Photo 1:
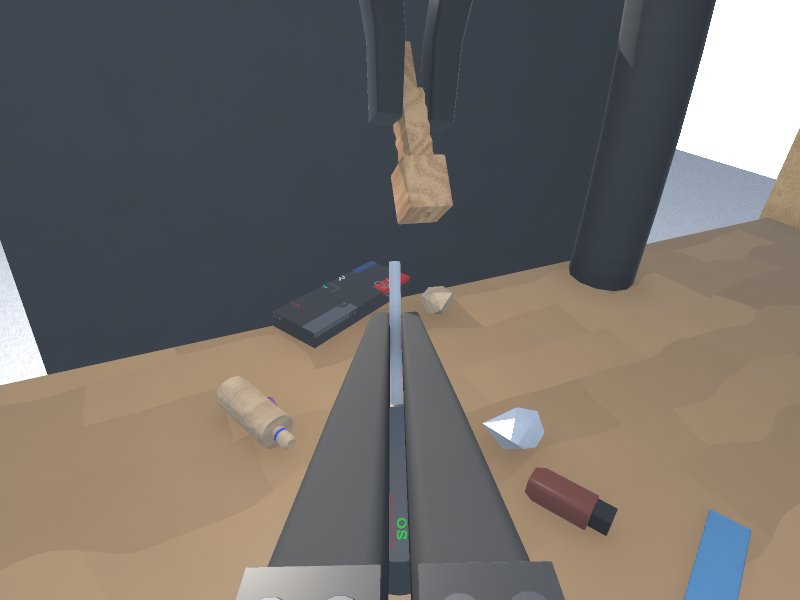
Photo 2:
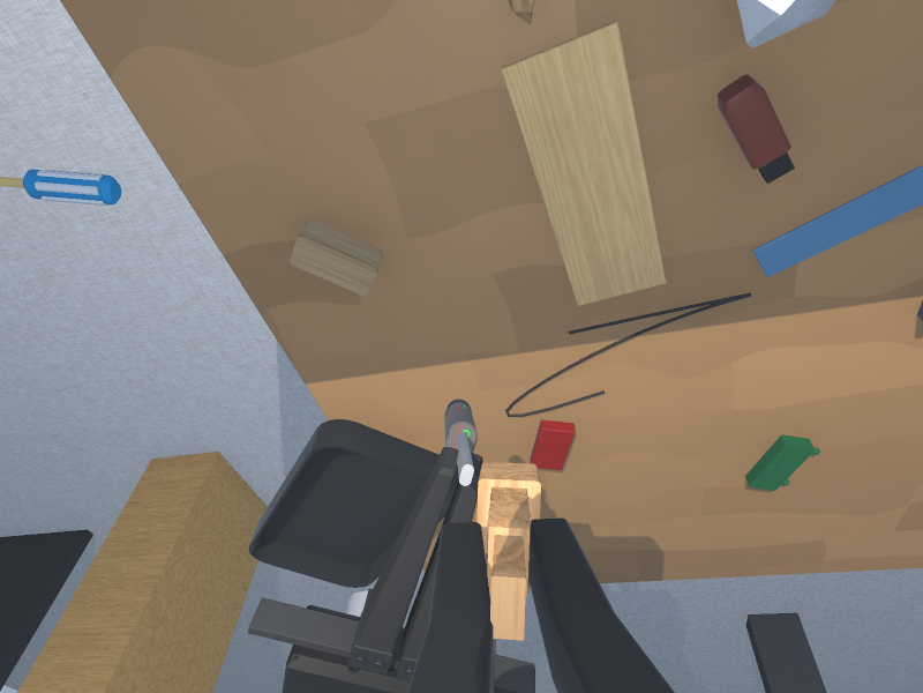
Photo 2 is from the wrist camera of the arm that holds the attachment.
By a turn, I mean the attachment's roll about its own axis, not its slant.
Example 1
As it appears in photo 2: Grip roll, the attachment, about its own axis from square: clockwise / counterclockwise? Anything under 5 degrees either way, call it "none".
none

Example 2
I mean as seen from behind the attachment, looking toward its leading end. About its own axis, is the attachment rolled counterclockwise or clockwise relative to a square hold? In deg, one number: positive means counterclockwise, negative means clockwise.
-3.6

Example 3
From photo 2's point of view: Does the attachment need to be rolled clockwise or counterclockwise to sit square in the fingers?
Counterclockwise
